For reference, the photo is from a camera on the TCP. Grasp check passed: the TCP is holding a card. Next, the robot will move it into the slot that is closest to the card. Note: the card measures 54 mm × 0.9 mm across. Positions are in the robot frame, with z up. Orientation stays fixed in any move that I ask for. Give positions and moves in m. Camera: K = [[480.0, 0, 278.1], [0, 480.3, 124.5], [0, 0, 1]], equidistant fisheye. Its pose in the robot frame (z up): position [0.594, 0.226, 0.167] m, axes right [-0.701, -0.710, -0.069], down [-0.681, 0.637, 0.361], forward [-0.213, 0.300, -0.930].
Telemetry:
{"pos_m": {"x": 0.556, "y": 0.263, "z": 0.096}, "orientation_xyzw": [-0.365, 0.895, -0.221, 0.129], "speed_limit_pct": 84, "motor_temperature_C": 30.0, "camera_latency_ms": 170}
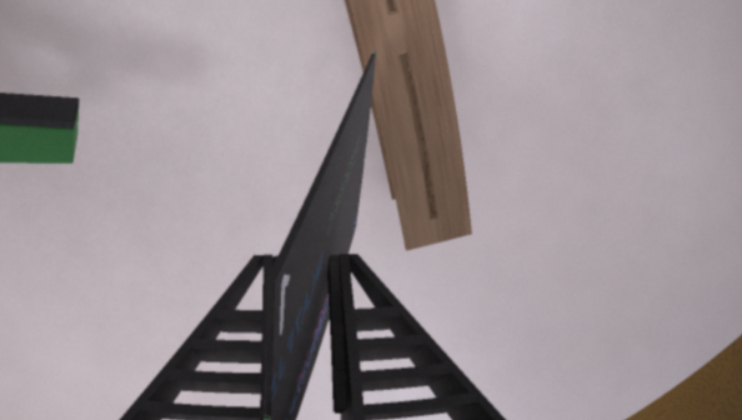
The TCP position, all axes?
{"x": 0.556, "y": 0.263, "z": 0.096}
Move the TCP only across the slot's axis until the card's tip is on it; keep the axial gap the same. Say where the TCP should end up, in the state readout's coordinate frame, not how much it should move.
{"x": 0.541, "y": 0.252, "z": 0.096}
